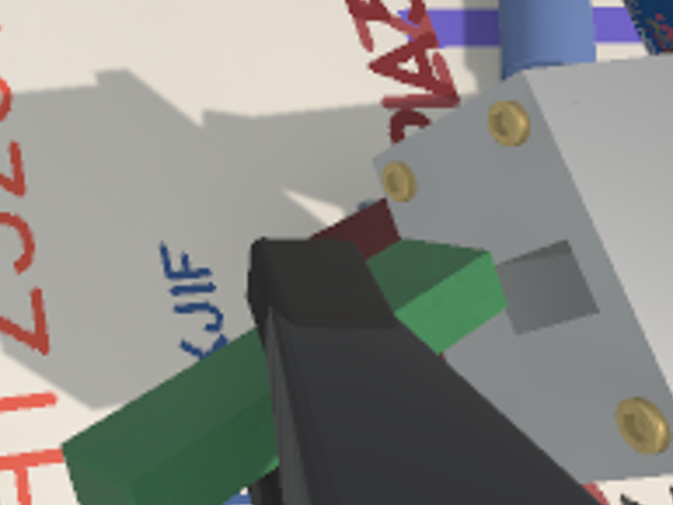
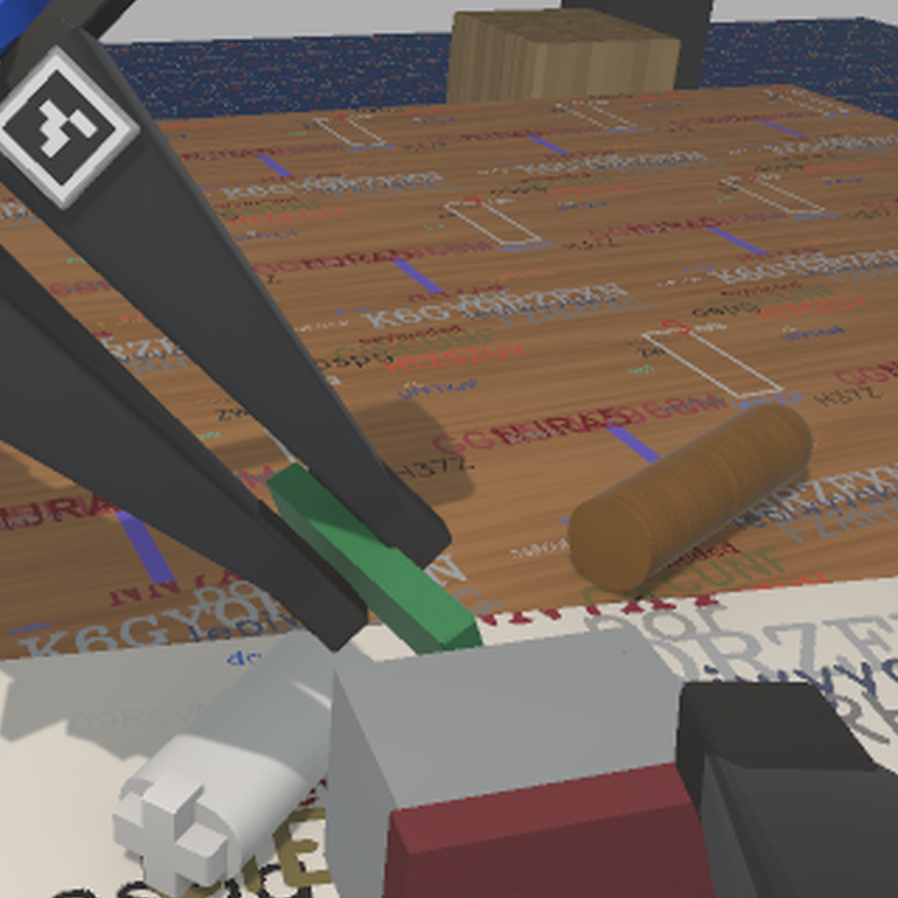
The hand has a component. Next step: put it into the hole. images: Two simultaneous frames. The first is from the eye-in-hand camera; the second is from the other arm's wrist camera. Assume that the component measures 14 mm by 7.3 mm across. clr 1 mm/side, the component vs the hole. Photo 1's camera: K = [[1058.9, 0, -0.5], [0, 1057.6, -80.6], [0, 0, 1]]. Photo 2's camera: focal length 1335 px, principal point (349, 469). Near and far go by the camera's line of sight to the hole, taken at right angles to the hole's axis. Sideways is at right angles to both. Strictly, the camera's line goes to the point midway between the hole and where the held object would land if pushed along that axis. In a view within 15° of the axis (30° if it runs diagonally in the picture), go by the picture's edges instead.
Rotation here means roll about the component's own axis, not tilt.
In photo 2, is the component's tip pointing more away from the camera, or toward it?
toward
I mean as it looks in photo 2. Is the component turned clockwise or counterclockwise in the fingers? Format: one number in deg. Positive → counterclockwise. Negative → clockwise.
-22
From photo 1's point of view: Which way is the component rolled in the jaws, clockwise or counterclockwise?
counterclockwise
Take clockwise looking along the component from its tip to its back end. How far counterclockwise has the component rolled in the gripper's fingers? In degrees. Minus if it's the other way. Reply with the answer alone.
-22
